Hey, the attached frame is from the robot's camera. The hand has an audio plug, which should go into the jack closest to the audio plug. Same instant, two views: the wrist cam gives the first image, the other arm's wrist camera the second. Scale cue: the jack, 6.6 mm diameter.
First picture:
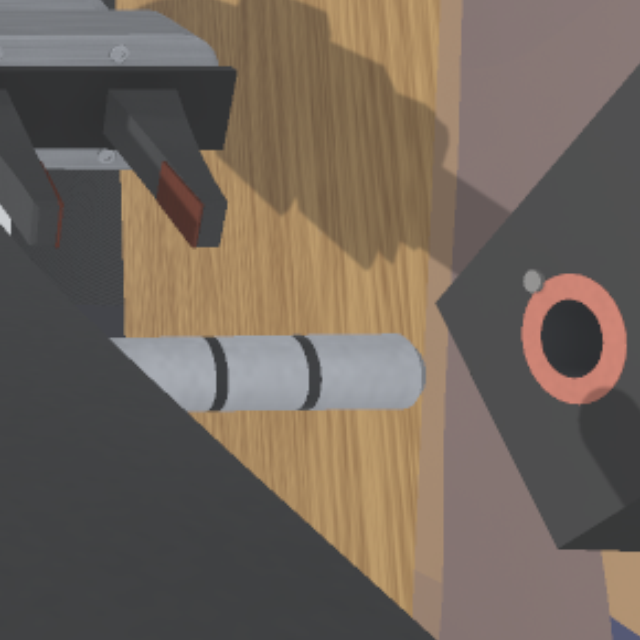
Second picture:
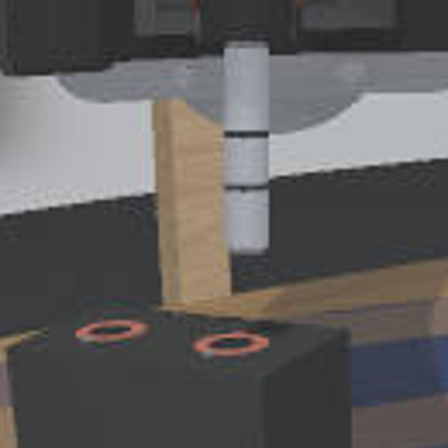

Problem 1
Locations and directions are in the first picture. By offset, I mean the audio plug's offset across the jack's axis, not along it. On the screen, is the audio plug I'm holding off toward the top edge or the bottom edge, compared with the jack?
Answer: bottom
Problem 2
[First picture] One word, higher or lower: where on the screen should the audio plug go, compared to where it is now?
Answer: higher
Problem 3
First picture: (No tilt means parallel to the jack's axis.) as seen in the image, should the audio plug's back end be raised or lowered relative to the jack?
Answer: it should be raised.
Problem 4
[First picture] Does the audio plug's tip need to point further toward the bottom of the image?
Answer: Yes
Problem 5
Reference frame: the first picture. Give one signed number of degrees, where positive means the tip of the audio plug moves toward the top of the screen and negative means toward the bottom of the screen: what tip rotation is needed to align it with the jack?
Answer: -2
